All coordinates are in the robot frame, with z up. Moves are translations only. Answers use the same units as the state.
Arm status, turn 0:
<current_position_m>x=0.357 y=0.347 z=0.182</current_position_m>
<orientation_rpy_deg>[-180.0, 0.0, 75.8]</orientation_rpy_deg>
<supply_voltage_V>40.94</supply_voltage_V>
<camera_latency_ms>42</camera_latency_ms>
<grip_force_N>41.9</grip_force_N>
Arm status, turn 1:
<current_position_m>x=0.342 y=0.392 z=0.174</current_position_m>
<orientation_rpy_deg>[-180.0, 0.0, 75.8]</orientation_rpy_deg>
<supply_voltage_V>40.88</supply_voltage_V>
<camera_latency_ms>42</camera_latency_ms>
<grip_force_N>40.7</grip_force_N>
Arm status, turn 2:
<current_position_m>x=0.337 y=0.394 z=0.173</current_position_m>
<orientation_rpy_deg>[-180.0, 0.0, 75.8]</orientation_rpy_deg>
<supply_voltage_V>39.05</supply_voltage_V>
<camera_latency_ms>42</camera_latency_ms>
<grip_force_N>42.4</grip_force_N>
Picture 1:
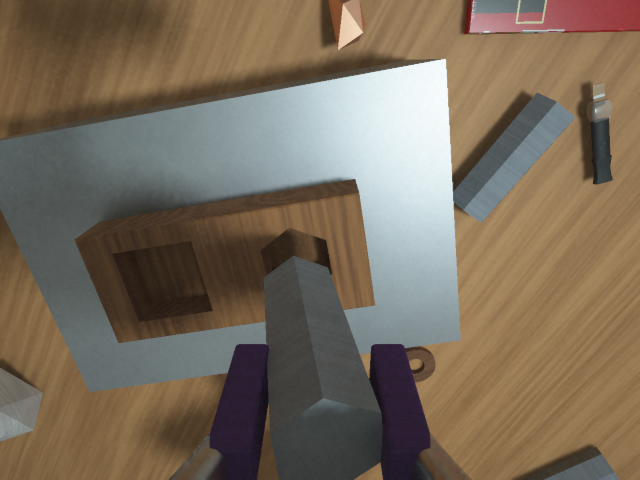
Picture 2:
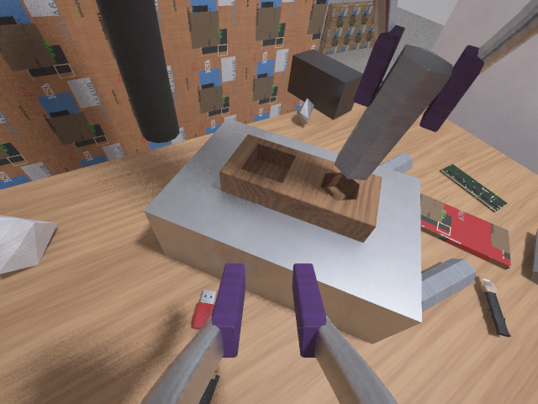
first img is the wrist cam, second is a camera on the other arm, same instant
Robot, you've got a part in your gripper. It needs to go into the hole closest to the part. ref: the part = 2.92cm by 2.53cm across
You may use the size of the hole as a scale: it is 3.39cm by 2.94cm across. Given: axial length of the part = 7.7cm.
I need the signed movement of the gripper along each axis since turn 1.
x=-0.005 y=0.002 z=-0.001
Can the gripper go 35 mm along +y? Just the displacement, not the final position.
x=0.000 y=0.035 z=0.000
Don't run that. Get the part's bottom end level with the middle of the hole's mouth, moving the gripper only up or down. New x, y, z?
x=0.337 y=0.394 z=0.150
